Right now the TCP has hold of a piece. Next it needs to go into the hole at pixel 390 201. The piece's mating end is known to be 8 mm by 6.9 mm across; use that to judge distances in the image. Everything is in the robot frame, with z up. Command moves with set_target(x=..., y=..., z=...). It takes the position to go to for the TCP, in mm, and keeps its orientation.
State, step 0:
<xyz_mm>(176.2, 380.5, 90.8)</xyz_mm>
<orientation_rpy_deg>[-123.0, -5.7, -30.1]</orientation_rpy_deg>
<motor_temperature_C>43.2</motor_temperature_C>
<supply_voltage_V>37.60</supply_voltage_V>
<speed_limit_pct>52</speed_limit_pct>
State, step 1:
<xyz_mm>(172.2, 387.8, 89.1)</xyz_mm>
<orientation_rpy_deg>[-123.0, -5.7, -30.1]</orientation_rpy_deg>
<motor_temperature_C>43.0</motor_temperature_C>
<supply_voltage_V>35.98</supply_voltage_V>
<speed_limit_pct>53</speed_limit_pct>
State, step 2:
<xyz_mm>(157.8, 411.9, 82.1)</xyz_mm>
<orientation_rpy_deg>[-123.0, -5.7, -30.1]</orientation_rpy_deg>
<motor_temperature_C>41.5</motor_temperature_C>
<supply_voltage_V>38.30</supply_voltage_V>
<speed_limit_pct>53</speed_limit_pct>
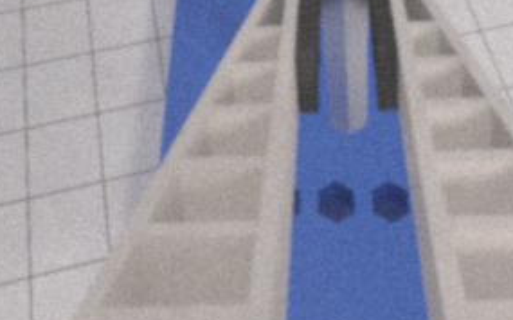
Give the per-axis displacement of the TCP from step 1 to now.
(-14.4, 24.1, -7.0)
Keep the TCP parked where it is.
set_target(x=157.8, y=411.9, z=82.1)
